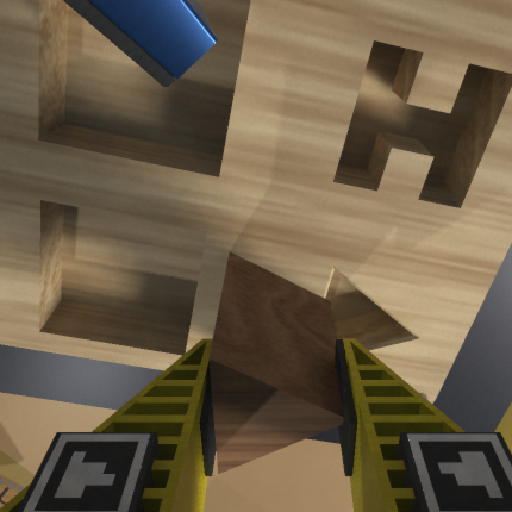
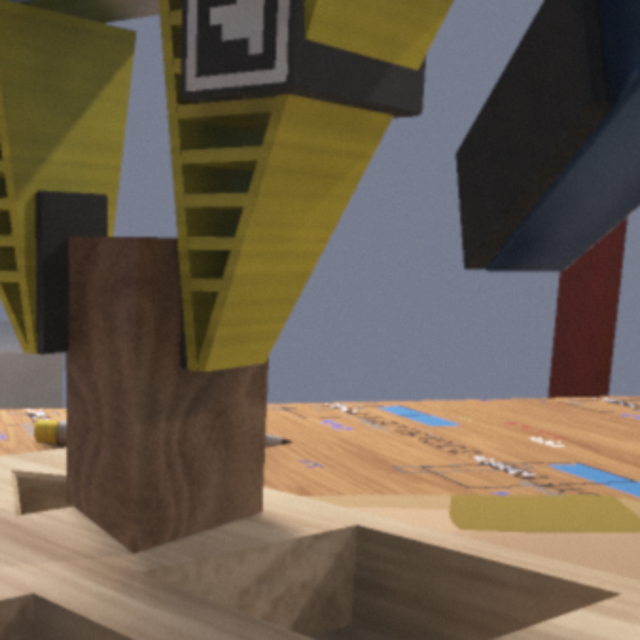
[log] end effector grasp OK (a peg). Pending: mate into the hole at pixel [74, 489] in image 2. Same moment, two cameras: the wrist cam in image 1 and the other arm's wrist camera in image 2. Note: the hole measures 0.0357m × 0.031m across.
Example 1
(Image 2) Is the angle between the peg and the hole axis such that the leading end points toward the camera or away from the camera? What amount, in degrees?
0°

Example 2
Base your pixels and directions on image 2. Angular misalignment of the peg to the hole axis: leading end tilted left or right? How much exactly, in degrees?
0°

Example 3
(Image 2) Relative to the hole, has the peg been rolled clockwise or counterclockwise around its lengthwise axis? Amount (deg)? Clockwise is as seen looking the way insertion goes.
counterclockwise, 13°

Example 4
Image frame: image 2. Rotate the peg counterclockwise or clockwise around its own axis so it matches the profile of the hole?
clockwise

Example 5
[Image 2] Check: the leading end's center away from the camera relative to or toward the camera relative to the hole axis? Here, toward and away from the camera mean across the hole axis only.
toward
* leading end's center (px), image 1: (264,301)
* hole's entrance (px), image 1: (351,325)
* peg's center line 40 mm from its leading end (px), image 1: (260,402)
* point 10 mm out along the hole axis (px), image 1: (356,347)
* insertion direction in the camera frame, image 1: [-0.01, -0.44, 0.90]
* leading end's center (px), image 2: (154,520)
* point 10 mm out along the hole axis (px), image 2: (73,436)
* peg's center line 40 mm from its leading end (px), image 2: (158,272)
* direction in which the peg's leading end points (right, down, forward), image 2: [-0.01, 0.97, 0.23]
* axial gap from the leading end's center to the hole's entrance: 0.3 mm
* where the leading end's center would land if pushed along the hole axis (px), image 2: (154,522)
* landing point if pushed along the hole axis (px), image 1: (264,300)
